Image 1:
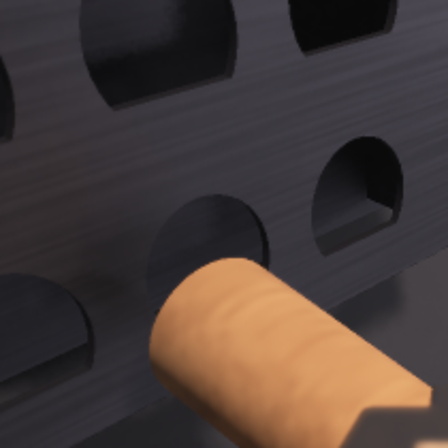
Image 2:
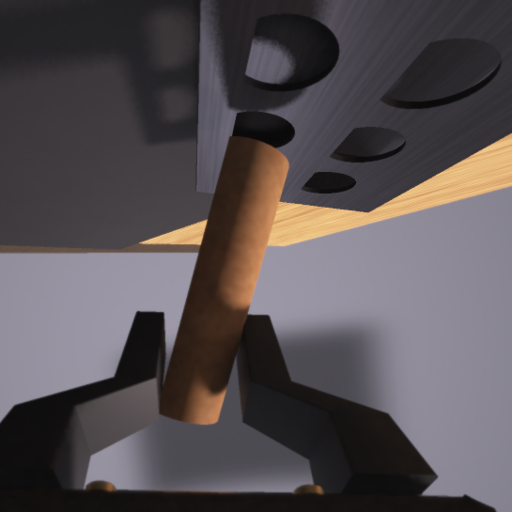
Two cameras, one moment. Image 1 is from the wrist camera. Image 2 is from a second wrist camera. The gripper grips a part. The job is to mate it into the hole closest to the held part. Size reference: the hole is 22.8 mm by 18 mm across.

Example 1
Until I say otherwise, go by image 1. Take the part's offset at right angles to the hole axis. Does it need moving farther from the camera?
Yes.
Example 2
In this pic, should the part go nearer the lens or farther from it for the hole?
Farther
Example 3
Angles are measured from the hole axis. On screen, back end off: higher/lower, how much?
Lower, 6°
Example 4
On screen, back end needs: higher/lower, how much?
Higher, 6°
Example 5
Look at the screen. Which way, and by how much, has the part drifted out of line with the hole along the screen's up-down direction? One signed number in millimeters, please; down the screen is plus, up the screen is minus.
+7.4 mm
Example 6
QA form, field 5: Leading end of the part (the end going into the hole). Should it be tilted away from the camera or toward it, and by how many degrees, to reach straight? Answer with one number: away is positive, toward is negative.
6°
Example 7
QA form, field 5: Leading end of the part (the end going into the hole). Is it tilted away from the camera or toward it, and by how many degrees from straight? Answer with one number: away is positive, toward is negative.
-6°
